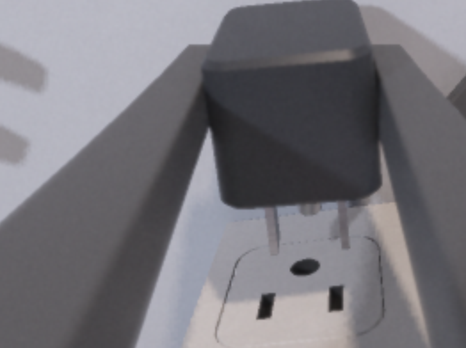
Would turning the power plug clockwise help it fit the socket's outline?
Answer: Yes.
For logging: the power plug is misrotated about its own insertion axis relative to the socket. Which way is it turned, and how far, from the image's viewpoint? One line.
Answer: counterclockwise 3 degrees
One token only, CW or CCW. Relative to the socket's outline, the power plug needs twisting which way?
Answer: CW
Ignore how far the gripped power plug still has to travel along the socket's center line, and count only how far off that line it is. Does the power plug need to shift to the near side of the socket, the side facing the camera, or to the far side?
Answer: near
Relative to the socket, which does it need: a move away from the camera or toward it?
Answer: toward
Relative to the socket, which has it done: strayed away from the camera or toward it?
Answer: away
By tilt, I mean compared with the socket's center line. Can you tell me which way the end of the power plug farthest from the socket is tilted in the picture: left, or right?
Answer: Right
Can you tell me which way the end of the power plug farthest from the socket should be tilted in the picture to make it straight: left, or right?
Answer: Left
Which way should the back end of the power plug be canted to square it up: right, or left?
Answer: It should be canted left.
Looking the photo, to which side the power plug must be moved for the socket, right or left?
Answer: Left
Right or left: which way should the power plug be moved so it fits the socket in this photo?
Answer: left
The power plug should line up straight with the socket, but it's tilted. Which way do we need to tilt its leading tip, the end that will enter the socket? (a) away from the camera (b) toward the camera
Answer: b
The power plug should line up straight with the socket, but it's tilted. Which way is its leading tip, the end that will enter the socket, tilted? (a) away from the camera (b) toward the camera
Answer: a
